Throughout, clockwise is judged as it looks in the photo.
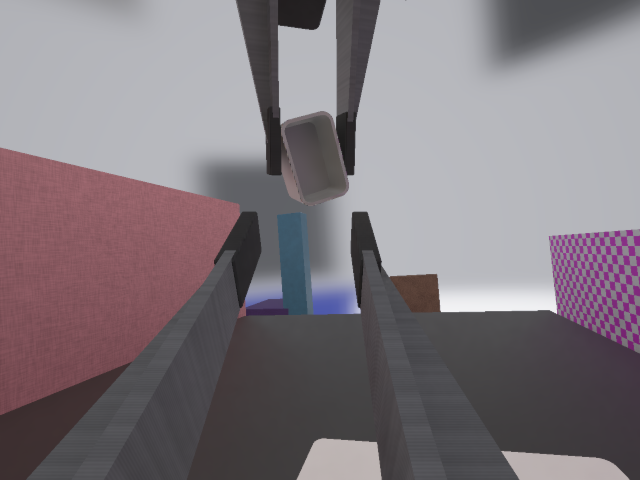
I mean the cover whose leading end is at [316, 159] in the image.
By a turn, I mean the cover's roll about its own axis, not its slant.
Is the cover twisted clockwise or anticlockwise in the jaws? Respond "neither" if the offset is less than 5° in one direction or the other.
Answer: anticlockwise
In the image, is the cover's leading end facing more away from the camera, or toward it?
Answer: toward
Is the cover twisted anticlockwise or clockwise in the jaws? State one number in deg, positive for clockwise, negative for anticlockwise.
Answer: -16
